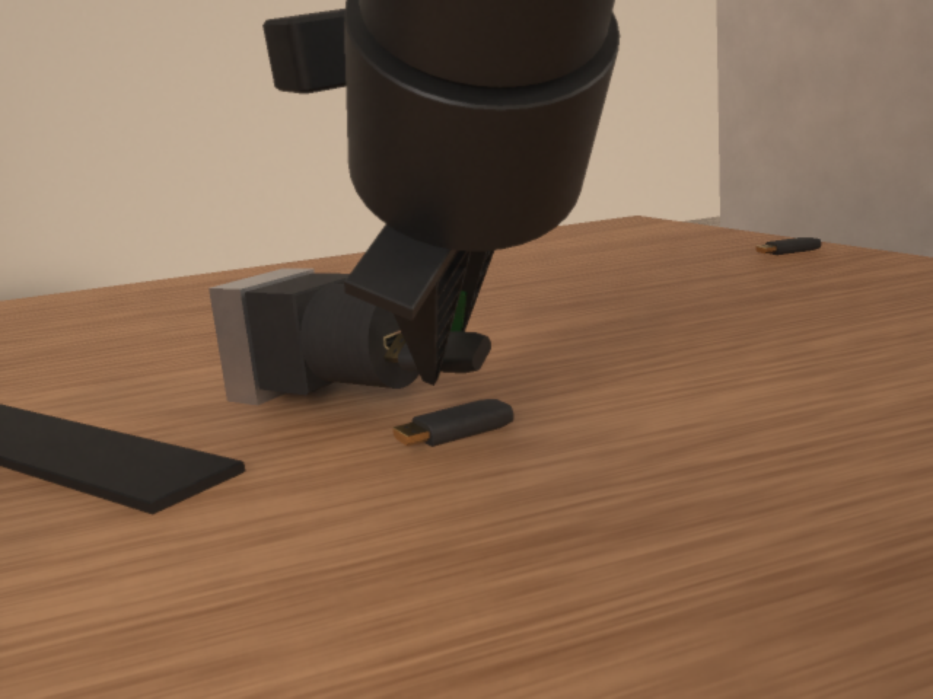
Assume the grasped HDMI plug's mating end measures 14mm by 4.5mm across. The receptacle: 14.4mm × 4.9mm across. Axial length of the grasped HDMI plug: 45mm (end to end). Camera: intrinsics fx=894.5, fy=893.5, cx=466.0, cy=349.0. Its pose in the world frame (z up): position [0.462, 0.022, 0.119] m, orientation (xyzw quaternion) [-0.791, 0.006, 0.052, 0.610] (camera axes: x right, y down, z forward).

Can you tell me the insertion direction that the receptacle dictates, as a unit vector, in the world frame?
[-0.87, 0.49, 0.00]
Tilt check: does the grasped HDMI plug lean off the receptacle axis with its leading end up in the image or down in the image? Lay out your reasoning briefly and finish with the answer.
Leading end at (392, 349)
30 mm back along its center line: (450, 351)
If it were straight, that would be at (451, 353)
The difference has a component of 2.0 px up in the image
At about 2.47 px/mm, that's 2.0 / 2.47 = 0.8 mm
Its rear end leans asin(0.8 / 30) = 2° that way, so its leading end points down in the image
So: down
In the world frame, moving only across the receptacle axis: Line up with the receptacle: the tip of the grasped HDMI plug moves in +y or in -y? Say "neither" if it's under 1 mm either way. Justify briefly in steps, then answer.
Move down in the image ≈ -3.9 mm, along [-0.15, -0.26, -0.95]
Move away from the camera ≈ 2.0 mm, along [0.47, 0.83, -0.30]
y: -3.9 × -0.26 + 2.0 × 0.83 = 2.7 mm
So: +y
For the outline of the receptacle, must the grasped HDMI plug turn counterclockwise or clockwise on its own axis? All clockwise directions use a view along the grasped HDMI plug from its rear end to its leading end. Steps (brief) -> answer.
Across its leading end, its midline runs from (385, 361) to (400, 337)
Matched to the receptacle, that would run from (382, 353) to (402, 344)
So it's rolled about 31° counterclockwise
So: clockwise
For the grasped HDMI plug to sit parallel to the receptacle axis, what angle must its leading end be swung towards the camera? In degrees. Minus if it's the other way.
+2
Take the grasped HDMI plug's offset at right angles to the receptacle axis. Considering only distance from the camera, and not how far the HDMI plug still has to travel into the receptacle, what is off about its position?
It is too close to the camera
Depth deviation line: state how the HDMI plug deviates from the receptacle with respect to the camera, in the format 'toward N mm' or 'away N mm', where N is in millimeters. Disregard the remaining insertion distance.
toward 2.0 mm
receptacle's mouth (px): (395, 340)
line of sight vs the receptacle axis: 53 degrees
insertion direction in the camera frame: [-0.84, -0.06, 0.54]
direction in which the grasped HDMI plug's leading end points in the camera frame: [-0.82, -0.04, 0.57]
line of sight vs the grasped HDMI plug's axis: 51 degrees
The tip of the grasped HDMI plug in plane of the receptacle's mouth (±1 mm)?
yes
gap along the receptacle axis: 0.2 mm
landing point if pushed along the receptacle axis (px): (392, 349)
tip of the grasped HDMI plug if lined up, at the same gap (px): (396, 340)
